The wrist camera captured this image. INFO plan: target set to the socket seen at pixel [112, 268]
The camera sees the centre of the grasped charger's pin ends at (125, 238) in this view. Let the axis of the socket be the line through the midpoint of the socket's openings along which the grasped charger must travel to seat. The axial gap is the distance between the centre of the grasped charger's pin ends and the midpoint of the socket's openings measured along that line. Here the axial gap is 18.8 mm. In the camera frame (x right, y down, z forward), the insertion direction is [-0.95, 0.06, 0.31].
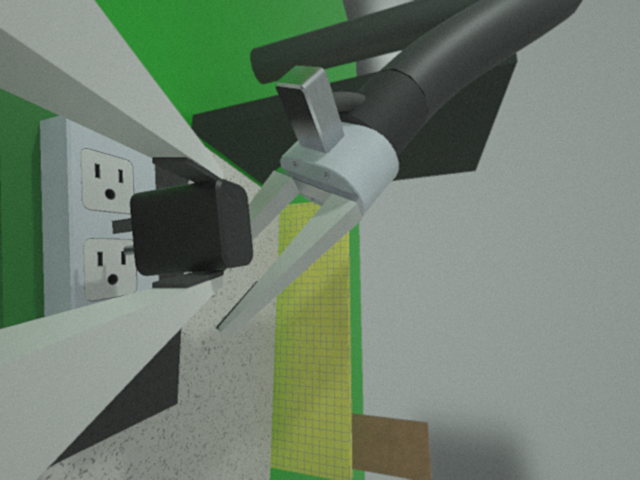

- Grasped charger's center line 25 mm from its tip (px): (169, 232)
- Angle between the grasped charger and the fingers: 77°
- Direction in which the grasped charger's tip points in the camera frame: [-0.97, 0.11, 0.23]
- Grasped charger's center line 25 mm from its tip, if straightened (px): (166, 235)
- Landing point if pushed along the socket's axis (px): (97, 240)

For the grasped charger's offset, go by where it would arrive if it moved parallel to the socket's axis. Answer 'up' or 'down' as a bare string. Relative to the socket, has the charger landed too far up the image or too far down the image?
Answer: up

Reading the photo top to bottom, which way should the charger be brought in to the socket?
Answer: Toward the bottom

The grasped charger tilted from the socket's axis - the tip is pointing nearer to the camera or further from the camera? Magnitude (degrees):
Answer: 5° nearer

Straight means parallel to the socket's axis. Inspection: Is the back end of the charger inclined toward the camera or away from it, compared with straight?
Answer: The back end is inclined 5° away from the camera.

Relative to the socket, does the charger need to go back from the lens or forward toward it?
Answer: Back from the lens, 6.9 mm.

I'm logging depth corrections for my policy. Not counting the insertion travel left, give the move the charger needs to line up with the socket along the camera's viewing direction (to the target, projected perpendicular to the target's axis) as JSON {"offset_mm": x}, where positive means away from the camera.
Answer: {"offset_mm": 6.9}

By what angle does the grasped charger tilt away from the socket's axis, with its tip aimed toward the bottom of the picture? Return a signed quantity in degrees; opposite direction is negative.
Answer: 3

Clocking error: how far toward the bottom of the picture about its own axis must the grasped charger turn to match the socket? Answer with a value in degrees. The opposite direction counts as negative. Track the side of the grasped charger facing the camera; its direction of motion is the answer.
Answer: -1

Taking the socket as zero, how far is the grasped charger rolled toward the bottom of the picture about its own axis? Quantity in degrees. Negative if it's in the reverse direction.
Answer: 1
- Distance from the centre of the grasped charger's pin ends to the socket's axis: 16.0 mm
